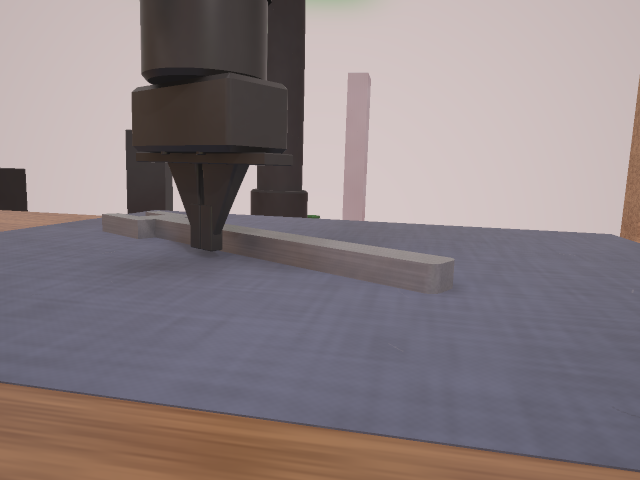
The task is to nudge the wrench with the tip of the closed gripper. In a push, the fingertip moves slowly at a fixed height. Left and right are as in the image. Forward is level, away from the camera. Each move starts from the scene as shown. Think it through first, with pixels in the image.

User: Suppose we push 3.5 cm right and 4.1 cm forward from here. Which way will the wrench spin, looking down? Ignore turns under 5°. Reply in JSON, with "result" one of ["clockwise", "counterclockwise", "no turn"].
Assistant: Center of mass: (231, 238)
Path: (206, 248) to (271, 240)
Looking along the push, its line passes 1.4 cm right of the center of mass.
Pushing on the right turns it counterclockwise.
Answer: {"result": "counterclockwise"}

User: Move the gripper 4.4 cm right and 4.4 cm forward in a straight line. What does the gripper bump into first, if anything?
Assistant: Path of the gripper's tip: (206, 248) to (285, 240)
Height above the table: 0.5 cm to 0.5 cm
After 1.6 cm, a finger hits the wrench at (225, 243).
Answer: The wrench

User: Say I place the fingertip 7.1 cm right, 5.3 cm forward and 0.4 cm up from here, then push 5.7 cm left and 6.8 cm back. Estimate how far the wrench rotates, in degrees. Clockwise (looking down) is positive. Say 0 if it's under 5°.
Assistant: Center of mass: (231, 238)
Path: (324, 233) to (223, 246)
Looking along the push, its line passes 3.4 cm left of the center of mass.
Pushing on the left turns it clockwise.
Answer: 21
